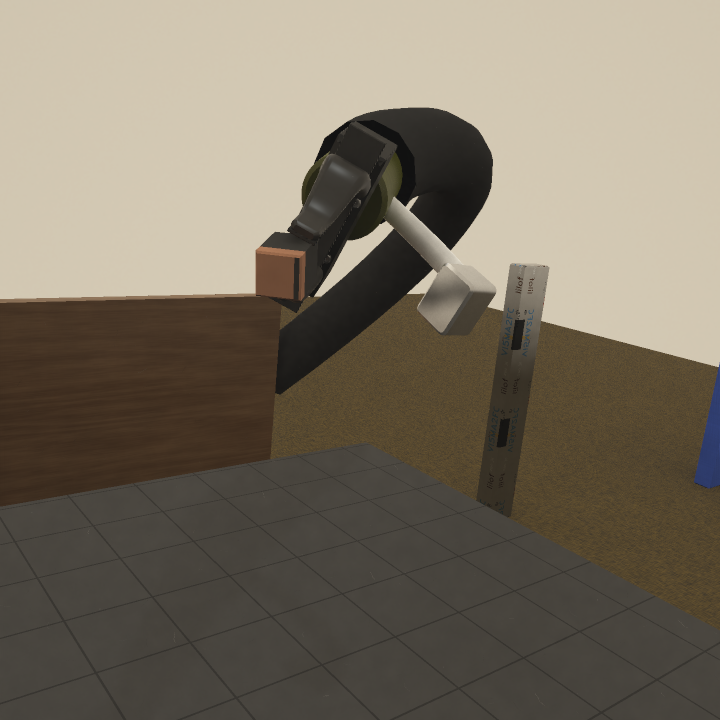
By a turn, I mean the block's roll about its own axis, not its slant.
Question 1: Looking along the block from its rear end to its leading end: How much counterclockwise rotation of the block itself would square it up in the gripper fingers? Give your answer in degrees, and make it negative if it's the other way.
24
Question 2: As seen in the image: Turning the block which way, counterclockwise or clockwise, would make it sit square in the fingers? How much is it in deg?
24° clockwise
